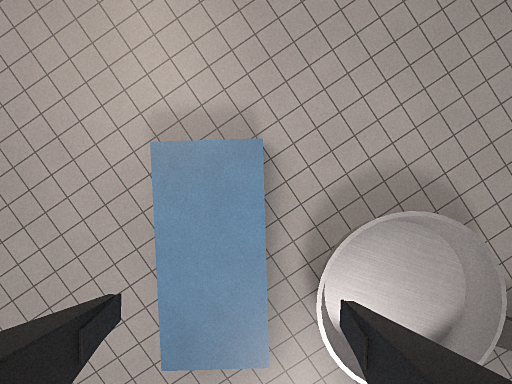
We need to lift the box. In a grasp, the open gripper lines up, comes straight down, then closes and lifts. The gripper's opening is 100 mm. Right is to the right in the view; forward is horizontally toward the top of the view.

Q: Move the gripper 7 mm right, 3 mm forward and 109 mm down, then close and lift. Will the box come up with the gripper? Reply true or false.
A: false
